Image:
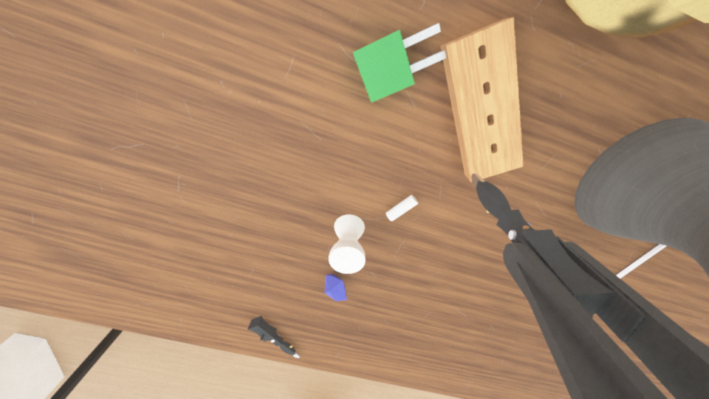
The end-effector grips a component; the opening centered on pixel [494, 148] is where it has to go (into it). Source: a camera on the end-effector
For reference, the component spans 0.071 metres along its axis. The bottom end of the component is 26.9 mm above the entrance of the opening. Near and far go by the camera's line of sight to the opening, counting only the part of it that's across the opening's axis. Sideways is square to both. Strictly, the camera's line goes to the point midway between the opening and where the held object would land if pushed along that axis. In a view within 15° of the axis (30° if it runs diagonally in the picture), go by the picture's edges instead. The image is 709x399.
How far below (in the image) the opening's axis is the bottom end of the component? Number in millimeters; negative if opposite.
16.7

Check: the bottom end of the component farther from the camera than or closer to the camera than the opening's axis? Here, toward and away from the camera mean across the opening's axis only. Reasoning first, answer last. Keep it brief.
Tip at (472, 175), opening at (494, 148)
Gap along the axis ≈ 26.9 mm
Pushed straight in, it lands at (455, 155)
Its miss has a component of 20.4 px closer to the camera
Scale that way ≈ 1.51 px/mm
Offset = 20.4 / 1.51 = 13.5 mm
Answer: Closer

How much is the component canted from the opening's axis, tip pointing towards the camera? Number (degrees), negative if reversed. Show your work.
If it were straight, the component would be seen about 34° from end-on
It's seen about 41° from end-on
Its back end leans 41 - 34 = 7° farther from the camera, so its tip points closer to the camera
Answer: 7

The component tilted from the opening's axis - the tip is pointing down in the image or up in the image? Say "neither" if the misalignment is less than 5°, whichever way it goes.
neither

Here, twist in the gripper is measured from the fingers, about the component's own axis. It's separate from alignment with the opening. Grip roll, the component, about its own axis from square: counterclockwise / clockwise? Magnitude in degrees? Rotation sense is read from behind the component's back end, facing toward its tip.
Hard to tell from this view: somewhere between 20° clockwise and 10° counterclockwise. A closer look or another angle would help.

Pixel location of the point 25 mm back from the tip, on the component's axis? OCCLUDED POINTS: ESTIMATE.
(498, 206)

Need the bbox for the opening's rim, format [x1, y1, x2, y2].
[490, 143, 497, 153]

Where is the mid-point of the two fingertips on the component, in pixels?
(532, 248)

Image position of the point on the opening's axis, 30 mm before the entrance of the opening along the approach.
(521, 169)

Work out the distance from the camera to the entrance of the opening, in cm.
17.0 cm
